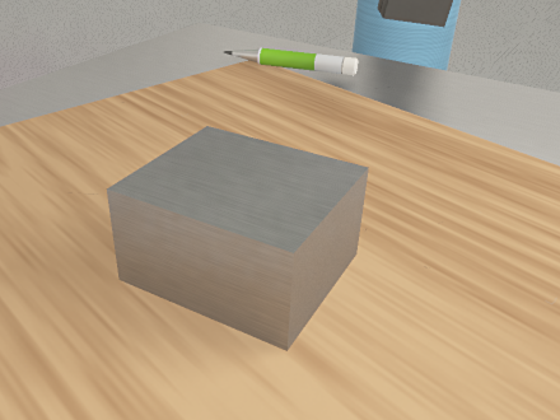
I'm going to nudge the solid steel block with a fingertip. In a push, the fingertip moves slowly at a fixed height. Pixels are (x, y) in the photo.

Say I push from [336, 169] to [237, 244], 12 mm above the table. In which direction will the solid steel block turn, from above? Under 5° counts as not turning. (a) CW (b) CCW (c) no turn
c
